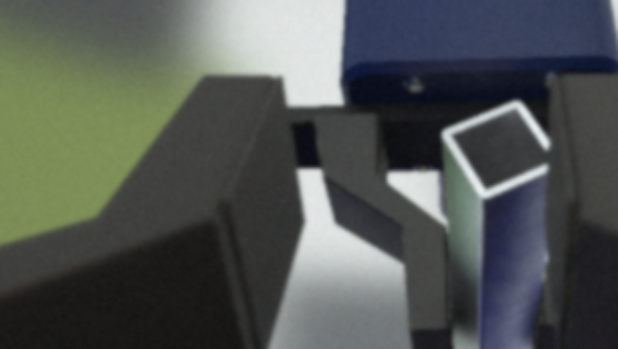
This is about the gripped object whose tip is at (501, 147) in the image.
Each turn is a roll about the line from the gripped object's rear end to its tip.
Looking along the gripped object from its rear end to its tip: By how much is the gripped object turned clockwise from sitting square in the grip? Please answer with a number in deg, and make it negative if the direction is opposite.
25
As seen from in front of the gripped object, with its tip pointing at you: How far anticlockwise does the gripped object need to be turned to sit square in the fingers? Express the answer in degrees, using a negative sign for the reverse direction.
-25
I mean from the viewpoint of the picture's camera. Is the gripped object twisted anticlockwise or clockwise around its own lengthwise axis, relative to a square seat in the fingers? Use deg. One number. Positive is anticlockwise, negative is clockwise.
25
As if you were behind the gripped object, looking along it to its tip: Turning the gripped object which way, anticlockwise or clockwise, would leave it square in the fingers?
Anticlockwise
